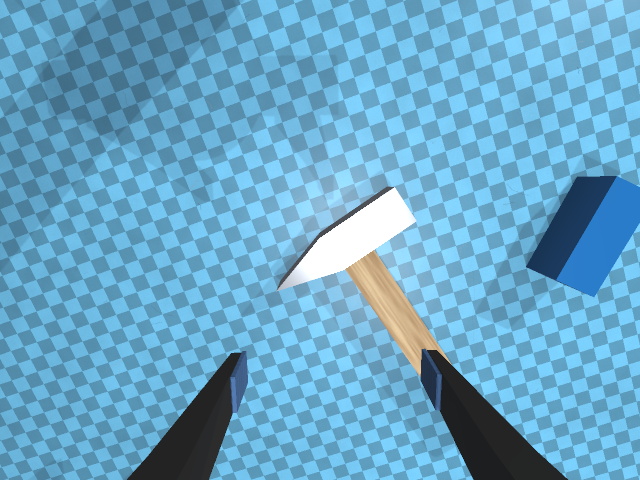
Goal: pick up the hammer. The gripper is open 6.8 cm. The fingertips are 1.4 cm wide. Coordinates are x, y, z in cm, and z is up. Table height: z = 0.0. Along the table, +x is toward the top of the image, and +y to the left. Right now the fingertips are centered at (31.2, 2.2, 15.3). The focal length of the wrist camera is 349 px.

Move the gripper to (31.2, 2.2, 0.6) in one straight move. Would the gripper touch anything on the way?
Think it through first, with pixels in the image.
Path of the gripper's tip: (334, 365) to (327, 270)
Height above the table: 15.3 cm to 0.6 cm
After 12.5 cm, a finger hits the hammer at (282, 283).
Answer: Yes.

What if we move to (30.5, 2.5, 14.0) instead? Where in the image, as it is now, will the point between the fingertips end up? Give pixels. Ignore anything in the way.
(325, 363)

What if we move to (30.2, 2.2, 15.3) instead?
(333, 386)

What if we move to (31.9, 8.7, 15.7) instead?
(161, 353)

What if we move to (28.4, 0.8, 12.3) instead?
(360, 386)
